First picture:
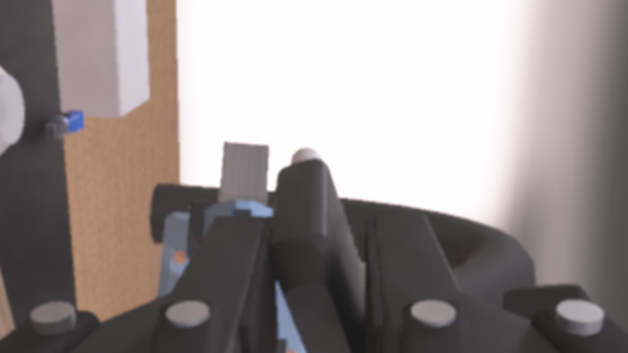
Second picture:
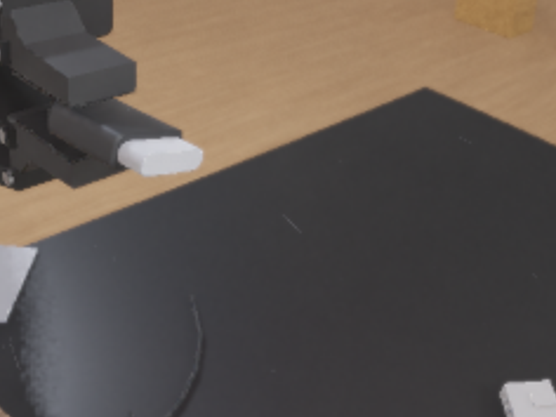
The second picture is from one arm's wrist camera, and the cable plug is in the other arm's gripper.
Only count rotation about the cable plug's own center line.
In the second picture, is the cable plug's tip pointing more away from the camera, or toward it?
toward

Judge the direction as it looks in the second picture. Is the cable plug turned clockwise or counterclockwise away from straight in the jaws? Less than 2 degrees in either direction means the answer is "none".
clockwise

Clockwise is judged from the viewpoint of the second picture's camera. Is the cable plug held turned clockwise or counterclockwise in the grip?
clockwise

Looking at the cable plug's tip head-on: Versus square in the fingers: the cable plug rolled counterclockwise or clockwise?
clockwise
